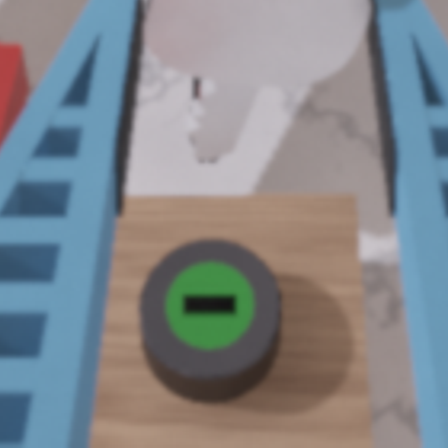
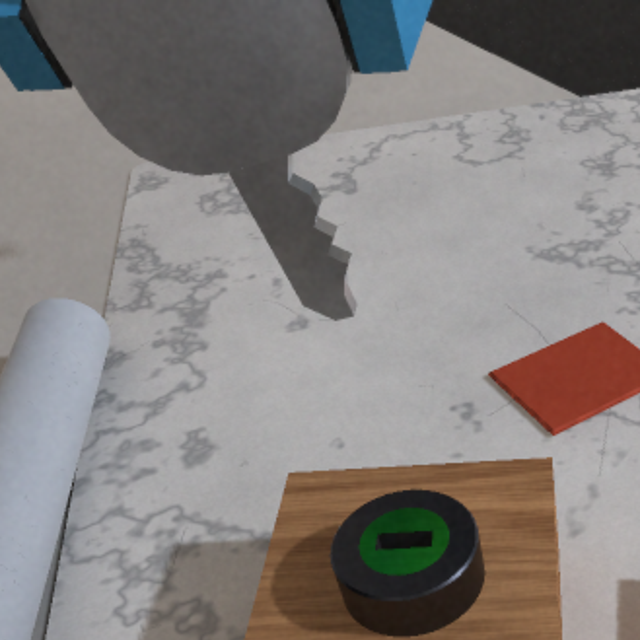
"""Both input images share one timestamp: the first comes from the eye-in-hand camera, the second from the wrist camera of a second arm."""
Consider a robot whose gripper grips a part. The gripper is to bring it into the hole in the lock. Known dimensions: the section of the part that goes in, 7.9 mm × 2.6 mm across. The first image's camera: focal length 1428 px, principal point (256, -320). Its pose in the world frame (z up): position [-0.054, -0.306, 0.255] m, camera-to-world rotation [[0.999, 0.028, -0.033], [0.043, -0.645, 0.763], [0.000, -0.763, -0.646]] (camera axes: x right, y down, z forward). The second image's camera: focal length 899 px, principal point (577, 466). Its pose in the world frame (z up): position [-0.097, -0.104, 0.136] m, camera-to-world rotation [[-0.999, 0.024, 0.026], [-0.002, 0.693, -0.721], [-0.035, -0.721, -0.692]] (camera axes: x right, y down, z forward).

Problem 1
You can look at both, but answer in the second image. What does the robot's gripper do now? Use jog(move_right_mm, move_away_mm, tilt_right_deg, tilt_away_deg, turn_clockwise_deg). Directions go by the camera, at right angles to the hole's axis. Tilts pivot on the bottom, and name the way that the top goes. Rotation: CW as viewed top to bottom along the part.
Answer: jog(0.0, 1.1, 12, -5, 0)
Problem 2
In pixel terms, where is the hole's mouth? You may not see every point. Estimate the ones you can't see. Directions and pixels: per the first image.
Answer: (210, 304)
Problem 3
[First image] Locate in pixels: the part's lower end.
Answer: (201, 151)
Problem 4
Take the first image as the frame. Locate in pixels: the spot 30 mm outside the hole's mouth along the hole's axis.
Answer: (205, 206)
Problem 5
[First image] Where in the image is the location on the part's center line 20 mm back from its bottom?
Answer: (232, 72)
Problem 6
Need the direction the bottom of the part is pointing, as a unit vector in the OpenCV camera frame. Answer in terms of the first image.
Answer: [-0.23, 0.73, 0.64]
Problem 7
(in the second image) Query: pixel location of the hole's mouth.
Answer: (404, 540)
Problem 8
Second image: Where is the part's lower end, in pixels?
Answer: (346, 312)
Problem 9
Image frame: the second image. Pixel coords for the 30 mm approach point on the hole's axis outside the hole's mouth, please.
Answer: (366, 389)
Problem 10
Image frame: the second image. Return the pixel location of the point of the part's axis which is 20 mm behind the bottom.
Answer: (265, 159)
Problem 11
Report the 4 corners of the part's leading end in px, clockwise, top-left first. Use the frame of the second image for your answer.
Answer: (339, 309), (357, 304), (354, 316), (335, 320)
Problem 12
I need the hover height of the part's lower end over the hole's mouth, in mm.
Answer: 42.8
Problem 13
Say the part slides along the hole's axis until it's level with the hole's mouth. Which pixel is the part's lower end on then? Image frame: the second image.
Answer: (405, 545)
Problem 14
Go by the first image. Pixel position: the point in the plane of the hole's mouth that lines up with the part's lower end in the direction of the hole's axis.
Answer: (208, 298)
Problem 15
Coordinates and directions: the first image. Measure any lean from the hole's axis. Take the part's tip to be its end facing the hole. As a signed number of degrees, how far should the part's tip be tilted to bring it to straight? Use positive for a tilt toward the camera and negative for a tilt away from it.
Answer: +2.1°
